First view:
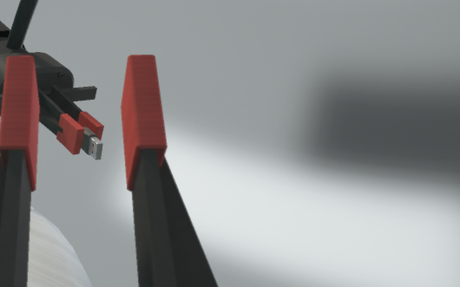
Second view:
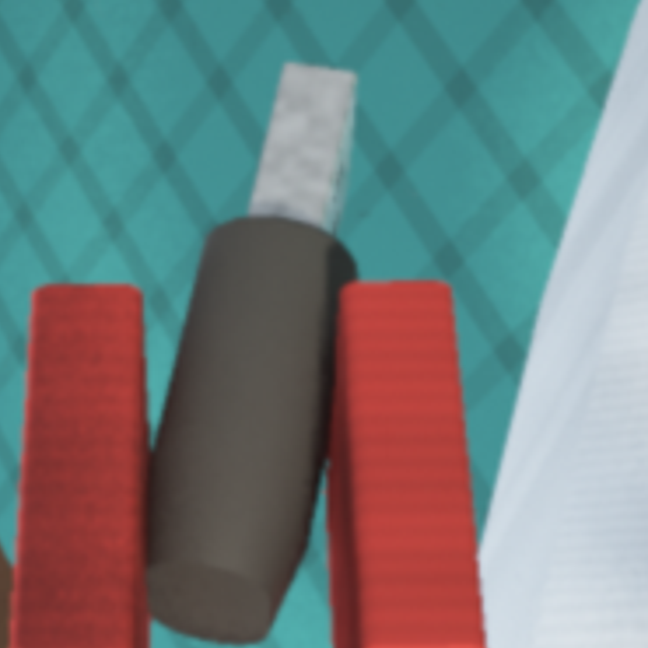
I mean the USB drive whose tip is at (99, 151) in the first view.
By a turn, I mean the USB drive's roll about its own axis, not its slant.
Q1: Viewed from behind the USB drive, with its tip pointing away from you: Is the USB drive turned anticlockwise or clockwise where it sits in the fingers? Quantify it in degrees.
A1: anticlockwise, 1 degree
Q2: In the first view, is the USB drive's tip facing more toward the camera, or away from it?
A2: toward
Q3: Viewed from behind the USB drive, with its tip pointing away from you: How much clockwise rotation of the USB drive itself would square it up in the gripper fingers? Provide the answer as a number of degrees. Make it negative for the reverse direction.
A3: 1
